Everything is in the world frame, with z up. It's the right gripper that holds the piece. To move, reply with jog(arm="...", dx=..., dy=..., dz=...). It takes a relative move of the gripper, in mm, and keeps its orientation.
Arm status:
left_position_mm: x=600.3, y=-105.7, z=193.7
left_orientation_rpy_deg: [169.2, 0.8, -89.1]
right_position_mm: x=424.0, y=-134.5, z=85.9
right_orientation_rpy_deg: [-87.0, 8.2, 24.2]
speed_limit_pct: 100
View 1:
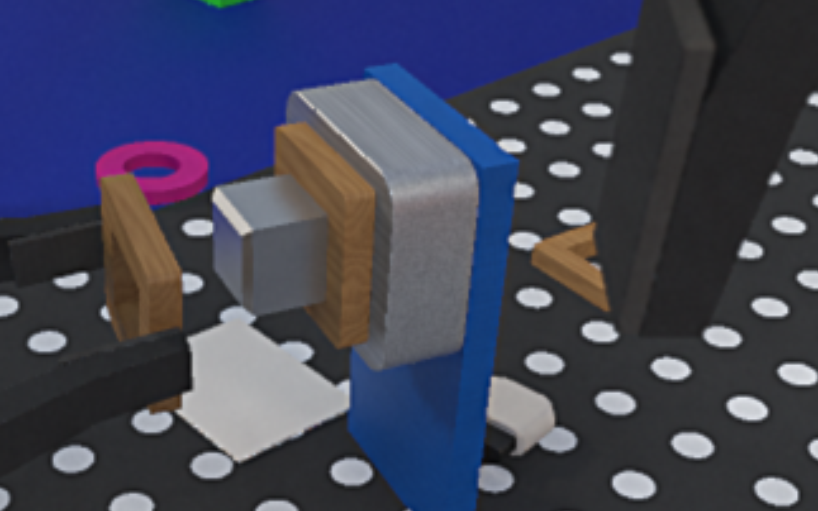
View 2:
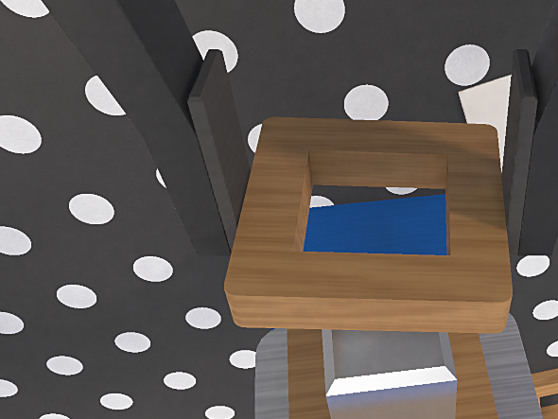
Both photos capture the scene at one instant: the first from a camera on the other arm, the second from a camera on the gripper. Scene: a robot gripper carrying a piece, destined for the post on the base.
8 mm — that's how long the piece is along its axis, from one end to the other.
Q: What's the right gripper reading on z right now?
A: 85.9 mm
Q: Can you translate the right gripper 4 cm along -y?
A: jog(arm="right", dx=0.0, dy=-40.0, dz=0.0)
